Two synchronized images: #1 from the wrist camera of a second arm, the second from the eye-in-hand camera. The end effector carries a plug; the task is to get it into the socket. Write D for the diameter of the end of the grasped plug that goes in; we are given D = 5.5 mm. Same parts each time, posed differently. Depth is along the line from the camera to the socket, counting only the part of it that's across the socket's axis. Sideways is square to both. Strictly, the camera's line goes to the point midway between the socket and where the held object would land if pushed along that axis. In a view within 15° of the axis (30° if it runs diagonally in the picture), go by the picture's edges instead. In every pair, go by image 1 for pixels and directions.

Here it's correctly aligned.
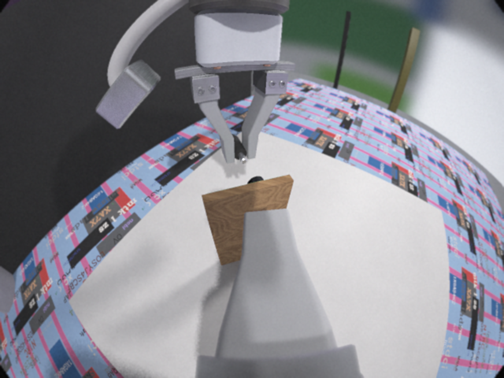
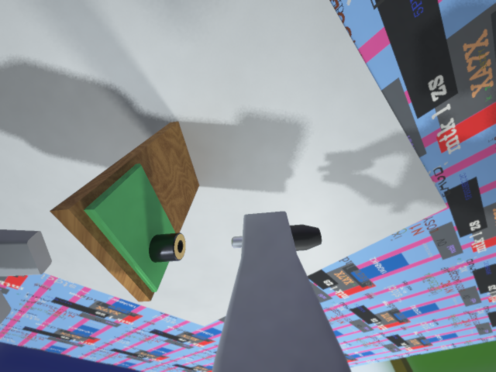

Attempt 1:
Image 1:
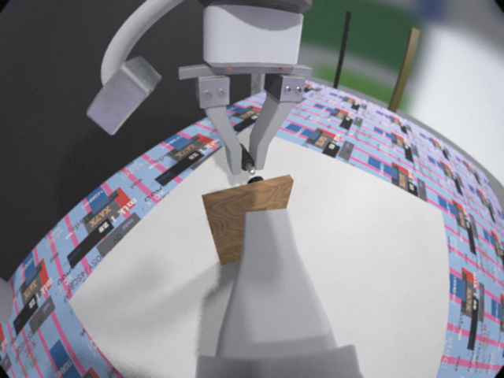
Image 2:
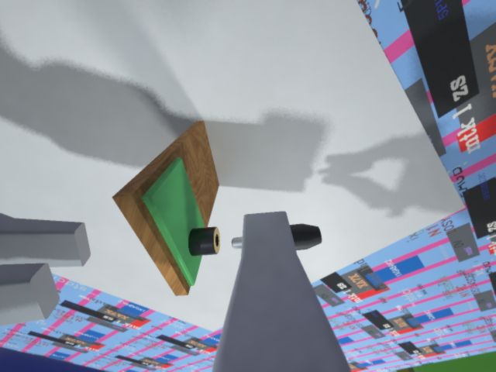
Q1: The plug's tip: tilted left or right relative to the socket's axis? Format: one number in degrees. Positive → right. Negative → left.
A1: 2
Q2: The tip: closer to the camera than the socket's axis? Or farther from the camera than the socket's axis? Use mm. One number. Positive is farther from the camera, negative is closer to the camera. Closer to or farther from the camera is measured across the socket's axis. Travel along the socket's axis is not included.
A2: -1.4
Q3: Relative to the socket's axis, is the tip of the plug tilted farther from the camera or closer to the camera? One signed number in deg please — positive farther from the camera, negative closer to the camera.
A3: 1
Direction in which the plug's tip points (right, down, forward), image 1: [0.38, 0.69, -0.62]
